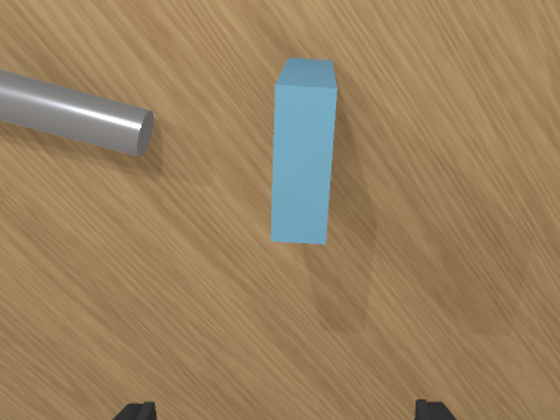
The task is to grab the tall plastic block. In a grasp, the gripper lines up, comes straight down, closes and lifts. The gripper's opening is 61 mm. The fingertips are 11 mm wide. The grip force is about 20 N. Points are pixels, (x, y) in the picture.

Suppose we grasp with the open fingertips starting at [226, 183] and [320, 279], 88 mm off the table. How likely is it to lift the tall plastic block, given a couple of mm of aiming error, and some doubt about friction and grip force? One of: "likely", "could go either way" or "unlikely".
unlikely
